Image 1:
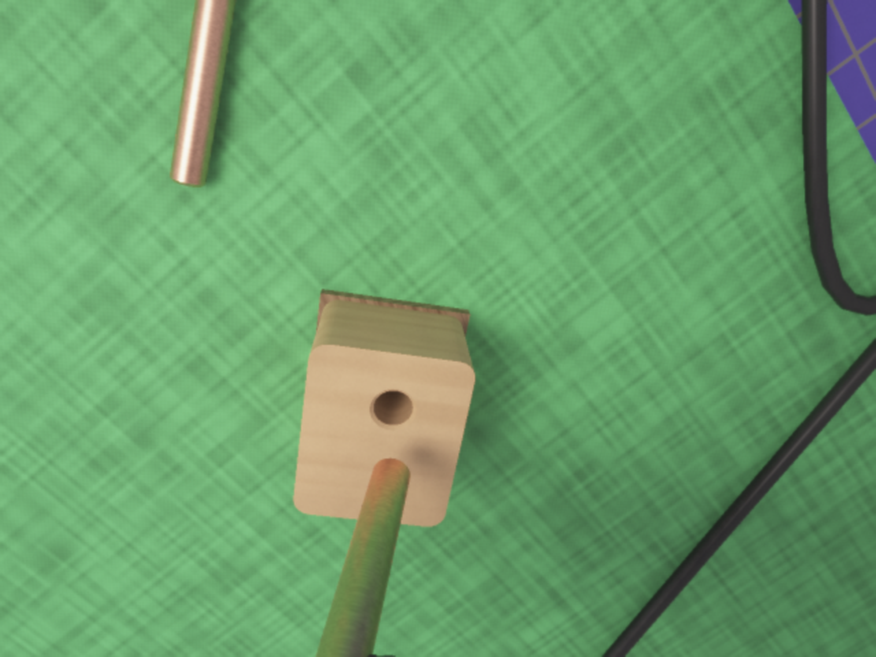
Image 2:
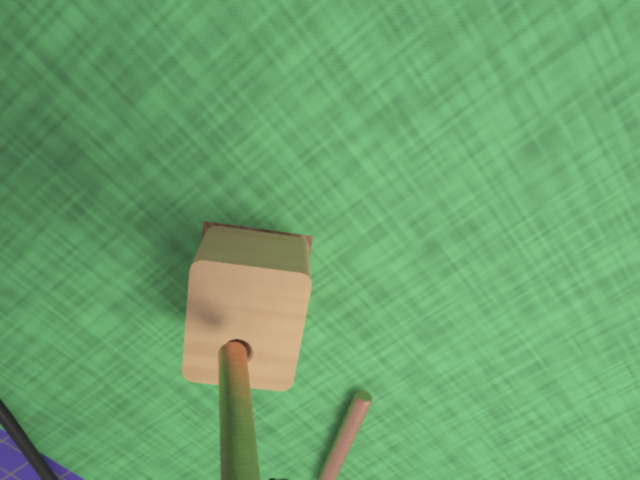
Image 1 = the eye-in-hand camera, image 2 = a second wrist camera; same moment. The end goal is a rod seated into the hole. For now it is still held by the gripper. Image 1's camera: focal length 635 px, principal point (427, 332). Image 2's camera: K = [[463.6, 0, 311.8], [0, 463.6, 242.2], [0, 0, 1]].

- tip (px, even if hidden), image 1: (392, 471)
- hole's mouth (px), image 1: (393, 409)
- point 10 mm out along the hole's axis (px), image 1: (393, 433)
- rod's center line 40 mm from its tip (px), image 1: (352, 623)
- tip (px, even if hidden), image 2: (232, 351)
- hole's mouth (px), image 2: (236, 352)
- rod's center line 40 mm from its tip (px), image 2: (239, 462)
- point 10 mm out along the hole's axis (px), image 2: (233, 372)
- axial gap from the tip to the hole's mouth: 11.4 mm
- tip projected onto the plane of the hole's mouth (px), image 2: (236, 329)
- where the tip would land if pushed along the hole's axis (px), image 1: (392, 442)
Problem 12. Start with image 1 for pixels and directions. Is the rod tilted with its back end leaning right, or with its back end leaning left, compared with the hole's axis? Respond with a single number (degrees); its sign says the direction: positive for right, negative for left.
-9
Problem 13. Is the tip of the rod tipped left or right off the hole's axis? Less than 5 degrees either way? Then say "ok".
right
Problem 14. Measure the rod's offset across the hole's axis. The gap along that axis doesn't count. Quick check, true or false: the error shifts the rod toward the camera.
False
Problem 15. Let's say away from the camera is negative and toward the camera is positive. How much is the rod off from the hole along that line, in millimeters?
-8.6 mm
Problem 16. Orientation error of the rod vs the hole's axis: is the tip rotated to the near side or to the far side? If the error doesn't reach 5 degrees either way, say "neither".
neither
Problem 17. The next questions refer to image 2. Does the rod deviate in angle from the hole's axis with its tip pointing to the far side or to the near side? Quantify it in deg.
far side, 2 degrees
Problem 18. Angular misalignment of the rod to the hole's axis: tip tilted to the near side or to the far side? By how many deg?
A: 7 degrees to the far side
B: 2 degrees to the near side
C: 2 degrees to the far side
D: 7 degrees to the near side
C
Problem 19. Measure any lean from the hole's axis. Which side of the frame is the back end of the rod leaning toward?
Right
